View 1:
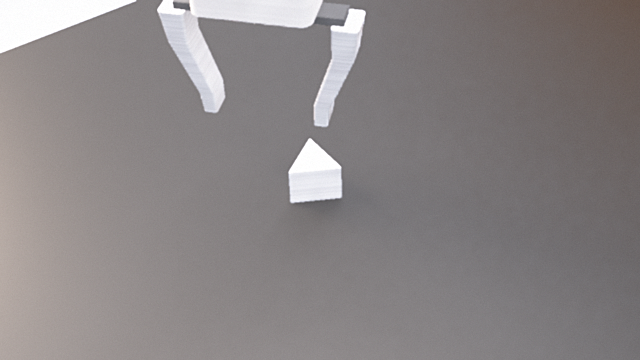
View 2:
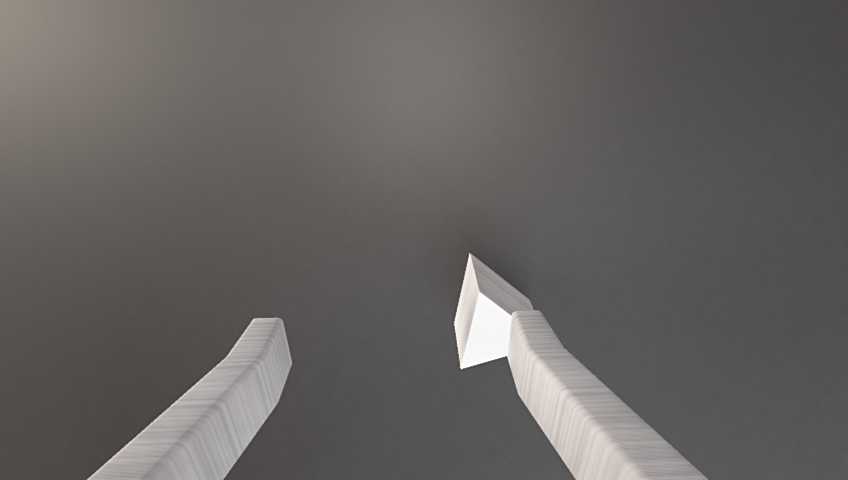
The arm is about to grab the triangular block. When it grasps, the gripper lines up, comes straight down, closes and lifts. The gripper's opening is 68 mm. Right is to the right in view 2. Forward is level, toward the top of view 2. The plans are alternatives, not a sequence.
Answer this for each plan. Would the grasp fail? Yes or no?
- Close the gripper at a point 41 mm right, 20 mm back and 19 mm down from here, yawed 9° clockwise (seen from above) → Yes
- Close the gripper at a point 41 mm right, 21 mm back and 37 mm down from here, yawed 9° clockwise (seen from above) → No
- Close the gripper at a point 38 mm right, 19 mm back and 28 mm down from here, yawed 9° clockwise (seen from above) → No
